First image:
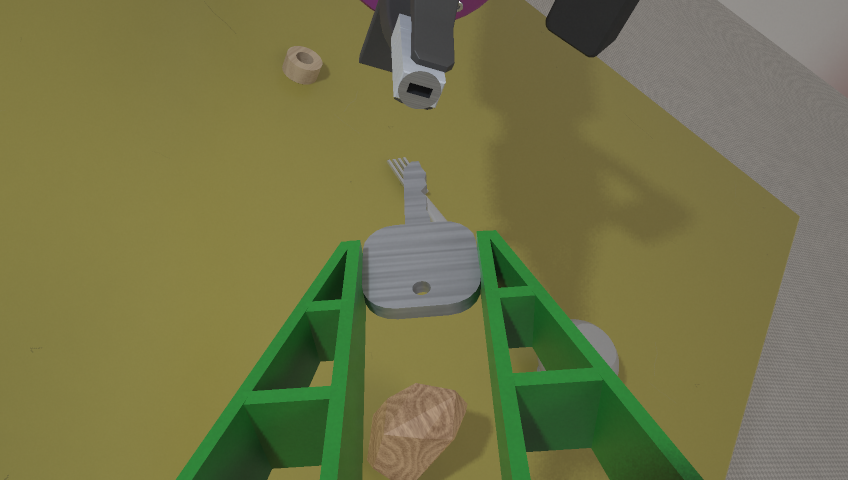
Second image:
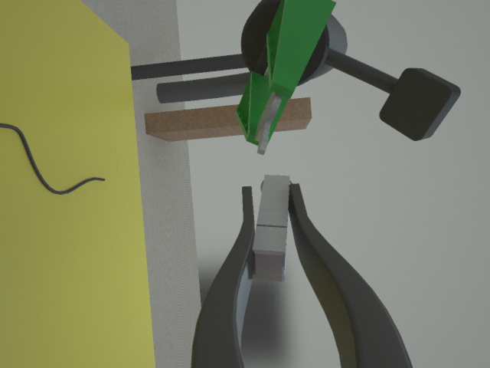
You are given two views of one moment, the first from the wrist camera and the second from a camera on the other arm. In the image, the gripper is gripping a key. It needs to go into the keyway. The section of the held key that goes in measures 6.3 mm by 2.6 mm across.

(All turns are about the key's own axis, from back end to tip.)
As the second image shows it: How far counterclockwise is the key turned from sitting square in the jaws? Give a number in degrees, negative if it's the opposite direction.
0
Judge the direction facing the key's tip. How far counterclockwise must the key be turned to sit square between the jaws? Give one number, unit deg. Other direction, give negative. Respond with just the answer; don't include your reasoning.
0
